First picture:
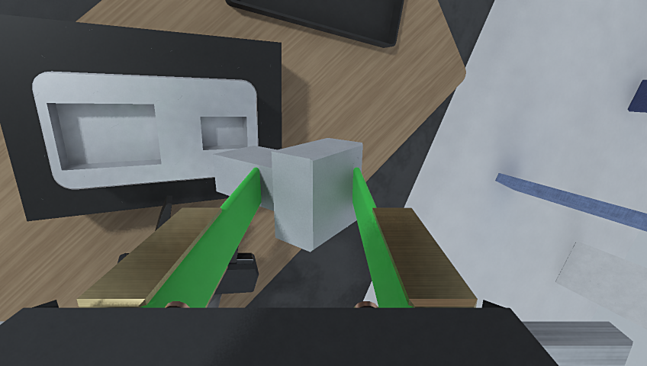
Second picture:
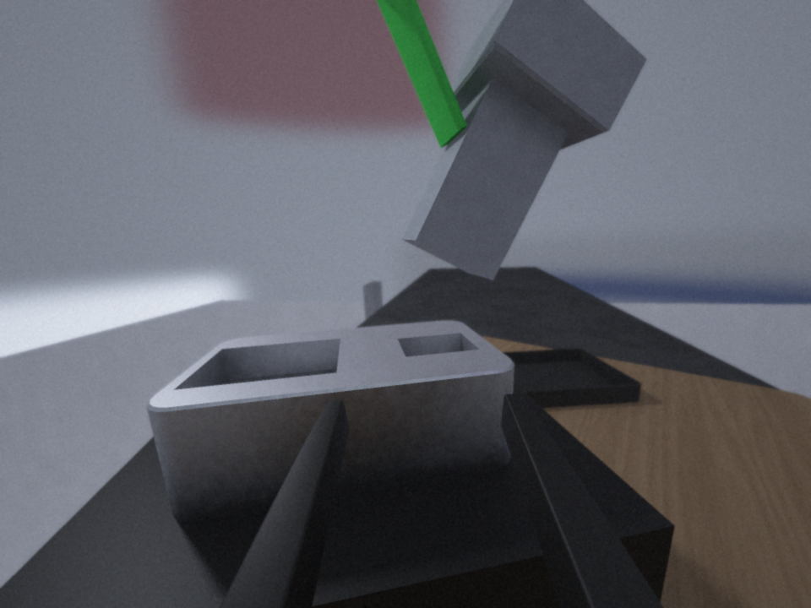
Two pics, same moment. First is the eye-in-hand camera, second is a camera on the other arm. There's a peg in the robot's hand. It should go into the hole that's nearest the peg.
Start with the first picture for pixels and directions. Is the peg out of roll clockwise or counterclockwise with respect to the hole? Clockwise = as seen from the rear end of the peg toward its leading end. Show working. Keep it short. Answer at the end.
Across its leading end, its midline runs from (234, 149) to (237, 184)
Matched to the hole, that would run from (235, 149) to (236, 184)
So it's rolled about 2° counterclockwise
So: counterclockwise

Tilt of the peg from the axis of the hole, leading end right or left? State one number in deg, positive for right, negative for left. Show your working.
Leading end at (235, 167)
50 mm back along its center line: (291, 181)
If it were straight, that would be at (253, 189)
The difference has a component of 41.6 px right
At about 1.76 px/mm, that's 41.6 / 1.76 = 23.6 mm
Its rear end leans asin(23.6 / 50) = 28° that way, so its leading end points left
So: -28

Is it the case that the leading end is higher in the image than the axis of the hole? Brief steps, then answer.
Leading end at (235, 167), hole at (225, 133)
Gap along the axis ≈ 41.8 mm
Pushed straight in, it lands at (226, 154)
Its miss has a component of 21.7 px toward the bottom of the picture
Scale that way ≈ 1.27 px/mm
Offset = 21.7 / 1.27 = 17.1 mm
So: no
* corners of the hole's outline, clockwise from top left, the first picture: (200, 116), (246, 116), (247, 148), (202, 150)
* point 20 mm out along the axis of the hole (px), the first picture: (229, 137)
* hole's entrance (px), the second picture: (435, 343)
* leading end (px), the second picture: (445, 258)
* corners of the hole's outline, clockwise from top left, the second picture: (397, 338), (460, 332), (479, 349), (405, 356)
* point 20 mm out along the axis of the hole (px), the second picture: (435, 303)
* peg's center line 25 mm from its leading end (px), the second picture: (473, 200)
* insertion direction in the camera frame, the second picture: [0.04, 0.98, 0.21]
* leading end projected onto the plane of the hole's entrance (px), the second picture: (445, 356)

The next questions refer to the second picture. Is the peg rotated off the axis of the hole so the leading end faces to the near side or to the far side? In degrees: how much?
near side, 9°
